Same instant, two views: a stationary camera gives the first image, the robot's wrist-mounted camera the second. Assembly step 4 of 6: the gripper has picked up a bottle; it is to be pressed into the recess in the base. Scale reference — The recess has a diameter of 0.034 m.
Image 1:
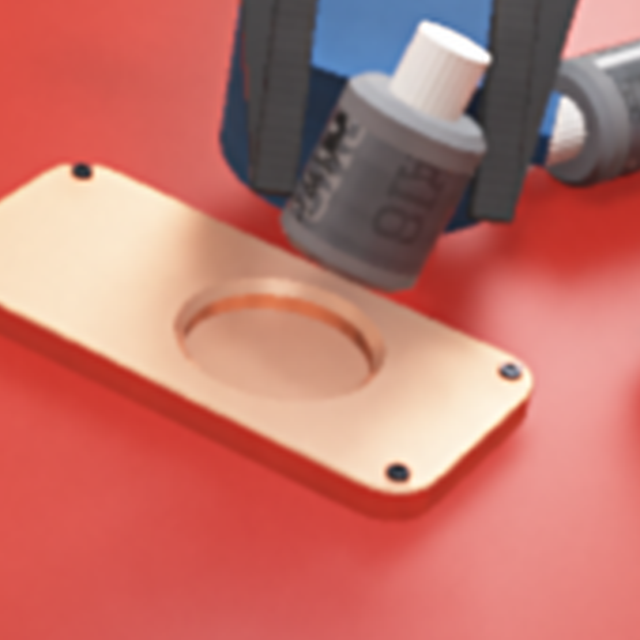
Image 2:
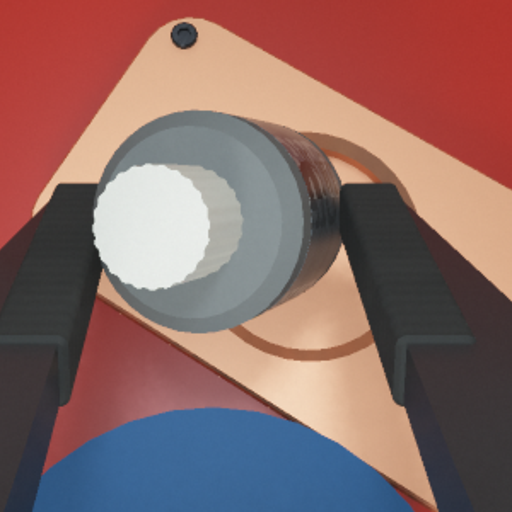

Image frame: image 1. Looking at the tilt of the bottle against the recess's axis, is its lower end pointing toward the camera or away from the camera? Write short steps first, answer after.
If it were straight, the bottle would be seen about 58° from end-on
It's seen about 76° from end-on
Its rear end leans 76 - 58 = 18° away from the camera, so its lower end points toward the camera
Answer: Toward
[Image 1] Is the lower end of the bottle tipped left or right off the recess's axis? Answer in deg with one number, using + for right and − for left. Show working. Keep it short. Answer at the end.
Lower end at (342, 260)
30 mm back along its center line: (420, 110)
If it were straight, that would be at (369, 113)
The difference has a component of 50.4 px right
At about 5.87 px/mm, that's 50.4 / 5.87 = 8.6 mm
Its rear end leans asin(8.6 / 30) = 17° that way, so its lower end points left
Answer: -17
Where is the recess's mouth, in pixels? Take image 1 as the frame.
(280, 338)
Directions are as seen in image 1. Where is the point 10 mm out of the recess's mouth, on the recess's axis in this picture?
(287, 291)
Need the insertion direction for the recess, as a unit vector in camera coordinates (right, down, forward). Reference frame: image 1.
[-0.14, 0.83, 0.54]
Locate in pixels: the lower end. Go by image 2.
(260, 212)
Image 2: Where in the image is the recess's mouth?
(306, 242)
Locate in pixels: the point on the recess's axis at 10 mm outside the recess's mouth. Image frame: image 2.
(312, 228)
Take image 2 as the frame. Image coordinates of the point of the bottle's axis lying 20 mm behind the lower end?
(218, 217)
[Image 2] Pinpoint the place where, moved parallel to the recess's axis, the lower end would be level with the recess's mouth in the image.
(254, 238)
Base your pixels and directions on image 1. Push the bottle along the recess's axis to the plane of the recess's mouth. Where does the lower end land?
(327, 346)
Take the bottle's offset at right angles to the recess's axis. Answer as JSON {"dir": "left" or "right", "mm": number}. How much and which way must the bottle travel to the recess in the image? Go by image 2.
{"dir": "right", "mm": 8.5}
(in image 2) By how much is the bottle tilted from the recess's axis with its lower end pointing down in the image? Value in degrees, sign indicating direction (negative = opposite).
-15
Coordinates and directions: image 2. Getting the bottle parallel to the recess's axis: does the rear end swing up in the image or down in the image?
Up
